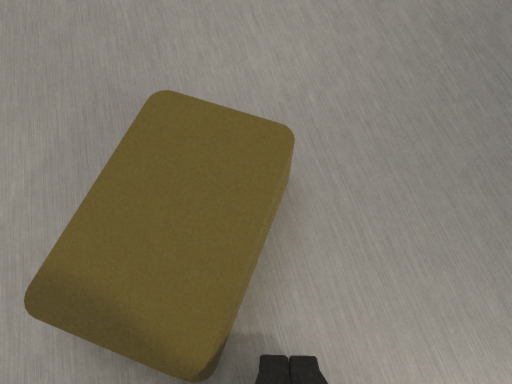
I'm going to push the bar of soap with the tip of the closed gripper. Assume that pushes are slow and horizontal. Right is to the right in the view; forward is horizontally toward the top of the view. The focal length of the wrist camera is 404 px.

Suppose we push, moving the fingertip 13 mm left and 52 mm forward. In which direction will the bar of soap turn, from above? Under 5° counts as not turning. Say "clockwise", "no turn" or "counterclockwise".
counterclockwise

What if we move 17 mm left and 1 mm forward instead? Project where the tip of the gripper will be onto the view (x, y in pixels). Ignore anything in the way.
(233, 373)
